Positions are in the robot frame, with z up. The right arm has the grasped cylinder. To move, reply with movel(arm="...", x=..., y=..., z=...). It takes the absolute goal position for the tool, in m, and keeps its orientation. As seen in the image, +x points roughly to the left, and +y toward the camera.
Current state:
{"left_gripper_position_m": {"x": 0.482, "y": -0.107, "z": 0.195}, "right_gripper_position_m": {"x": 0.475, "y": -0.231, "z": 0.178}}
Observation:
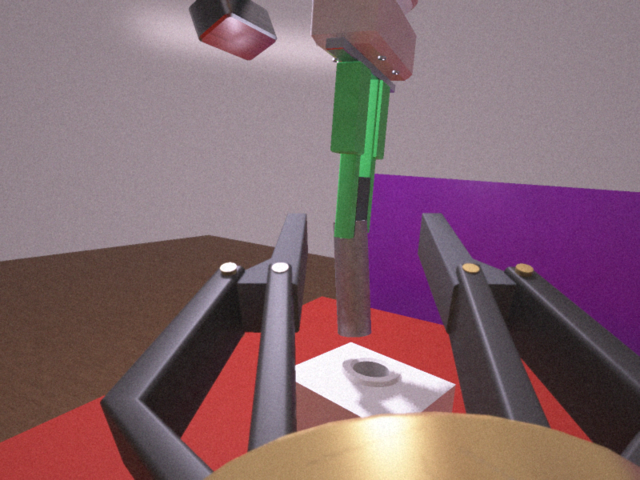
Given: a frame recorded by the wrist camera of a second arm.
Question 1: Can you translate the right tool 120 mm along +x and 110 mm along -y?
movel(arm="right", x=0.595, y=-0.341, z=0.178)
